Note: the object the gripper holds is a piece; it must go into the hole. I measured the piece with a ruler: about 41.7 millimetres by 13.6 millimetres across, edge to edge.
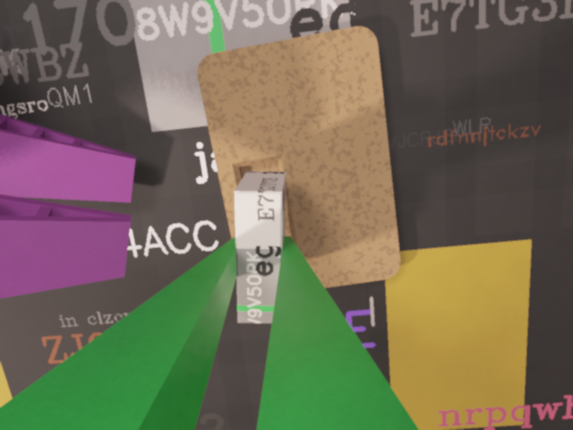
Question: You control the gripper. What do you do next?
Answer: Roll the piece 10° counterclockwise, as seen from its back end. Then guide it straight in.
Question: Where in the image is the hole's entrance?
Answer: [268, 219]
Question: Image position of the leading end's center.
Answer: [266, 227]
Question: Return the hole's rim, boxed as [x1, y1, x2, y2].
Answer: [238, 161, 296, 272]
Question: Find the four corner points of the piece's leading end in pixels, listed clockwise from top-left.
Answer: [248, 172], [284, 172], [283, 279], [250, 278]
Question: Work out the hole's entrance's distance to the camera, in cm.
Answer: 17.2 cm
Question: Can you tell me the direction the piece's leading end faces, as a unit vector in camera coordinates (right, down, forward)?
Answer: [0.04, -0.28, 0.96]
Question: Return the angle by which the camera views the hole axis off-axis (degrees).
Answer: 17°
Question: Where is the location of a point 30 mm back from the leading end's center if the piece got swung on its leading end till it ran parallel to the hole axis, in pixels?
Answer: [259, 257]
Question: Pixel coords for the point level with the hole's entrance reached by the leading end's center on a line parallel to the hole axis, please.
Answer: [268, 218]
